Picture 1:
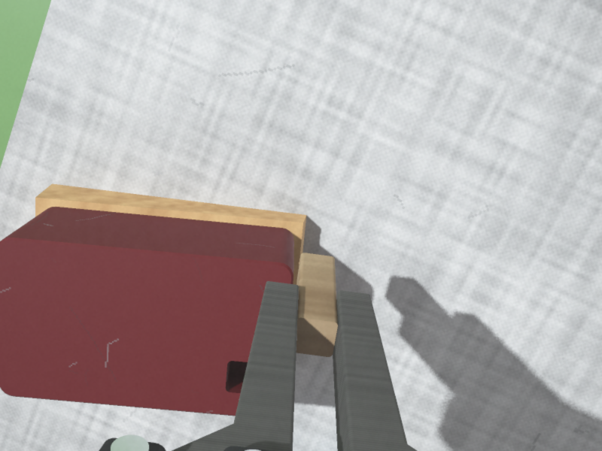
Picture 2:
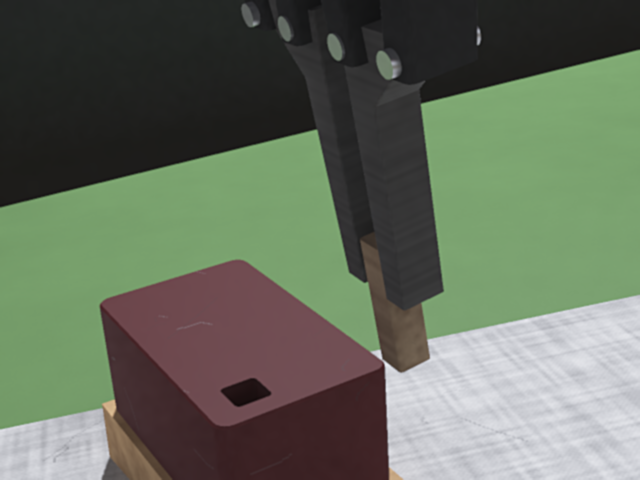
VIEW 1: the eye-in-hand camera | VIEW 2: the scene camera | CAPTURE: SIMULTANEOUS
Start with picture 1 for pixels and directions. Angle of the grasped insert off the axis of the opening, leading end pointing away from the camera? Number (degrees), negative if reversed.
-7
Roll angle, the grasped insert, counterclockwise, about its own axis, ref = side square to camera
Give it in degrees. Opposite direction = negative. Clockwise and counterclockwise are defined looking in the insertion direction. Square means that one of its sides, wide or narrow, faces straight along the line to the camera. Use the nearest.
-7
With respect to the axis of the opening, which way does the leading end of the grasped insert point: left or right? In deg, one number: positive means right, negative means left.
1
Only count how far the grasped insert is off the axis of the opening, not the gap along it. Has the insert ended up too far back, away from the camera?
No
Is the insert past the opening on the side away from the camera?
No
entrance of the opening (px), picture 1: (243, 377)
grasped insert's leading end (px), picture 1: (315, 269)
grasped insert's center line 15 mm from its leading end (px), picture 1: (315, 303)
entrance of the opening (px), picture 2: (245, 392)
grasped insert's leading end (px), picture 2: (406, 358)
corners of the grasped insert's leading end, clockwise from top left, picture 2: (380, 358), (410, 343), (431, 358), (400, 373)
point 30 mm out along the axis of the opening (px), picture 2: (231, 257)
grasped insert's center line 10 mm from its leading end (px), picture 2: (398, 316)
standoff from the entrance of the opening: 3.8 mm
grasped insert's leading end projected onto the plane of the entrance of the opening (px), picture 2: (406, 374)
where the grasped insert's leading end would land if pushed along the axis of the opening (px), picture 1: (315, 264)
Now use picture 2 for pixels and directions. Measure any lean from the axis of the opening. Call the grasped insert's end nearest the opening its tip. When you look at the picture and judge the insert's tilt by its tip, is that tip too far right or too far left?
The tip is too far right.
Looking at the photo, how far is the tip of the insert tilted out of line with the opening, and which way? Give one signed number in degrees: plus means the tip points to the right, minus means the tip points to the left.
7°
